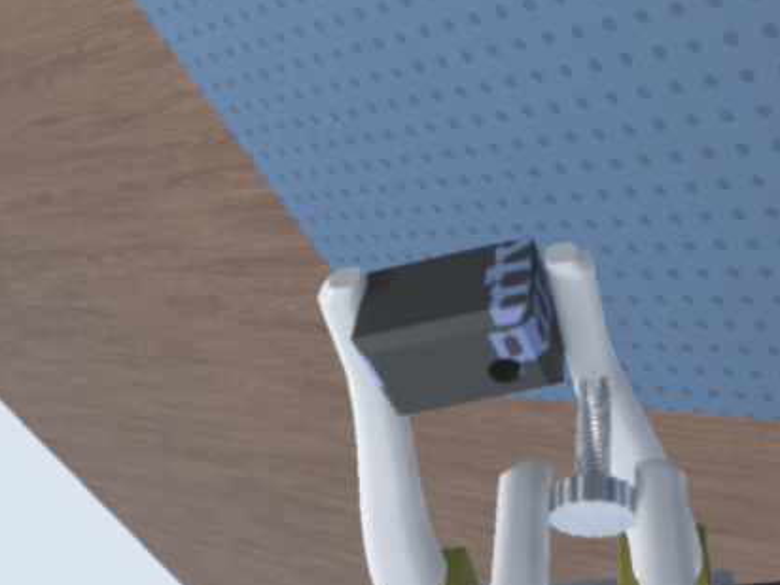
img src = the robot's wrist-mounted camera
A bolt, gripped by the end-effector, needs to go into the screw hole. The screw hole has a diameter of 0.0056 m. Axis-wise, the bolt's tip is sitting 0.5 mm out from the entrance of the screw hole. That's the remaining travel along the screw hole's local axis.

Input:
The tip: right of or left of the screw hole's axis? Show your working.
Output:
Tip at [595, 381], screw hole at [506, 370]
Gap along the axis ≈ 0.5 mm
Pushed straight in, it lands at [595, 378]
Its miss has a component of 88.7 px right
Scale that way ≈ 6.79 px/mm
Offset = 88.7 / 6.79 = 13.1 mm
Answer: right
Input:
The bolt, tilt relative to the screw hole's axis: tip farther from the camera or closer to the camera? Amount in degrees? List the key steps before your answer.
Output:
Tip at [595, 381]
20 mm back along its center line: [592, 515]
If it were straight, that would be at [597, 500]
The difference has a component of 17.4 px farther from the camera
At about 4.54 px/mm, that's 17.4 / 4.54 = 3.8 mm
Its back end leans asin(3.8 / 20) = 11° that way, so its tip points closer to the camera
Answer: 11° closer
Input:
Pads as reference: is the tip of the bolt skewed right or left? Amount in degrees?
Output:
2° right
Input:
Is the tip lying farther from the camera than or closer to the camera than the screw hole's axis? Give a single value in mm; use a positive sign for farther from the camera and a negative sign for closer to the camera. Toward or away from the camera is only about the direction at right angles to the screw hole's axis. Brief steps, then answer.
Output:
Tip at [595, 381], screw hole at [506, 370]
Gap along the axis ≈ 0.5 mm
Pushed straight in, it lands at [595, 378]
Its miss has a component of 6.0 px farther from the camera
Scale that way ≈ 4.6 px/mm
Offset = 6.0 / 4.6 = 1.3 mm
Answer: 1.3
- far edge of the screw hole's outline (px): [506, 383]
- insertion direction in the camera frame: [-0.02, -0.58, 0.82]
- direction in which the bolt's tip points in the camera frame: [0.01, -0.72, 0.69]
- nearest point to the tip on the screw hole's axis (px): [506, 373]
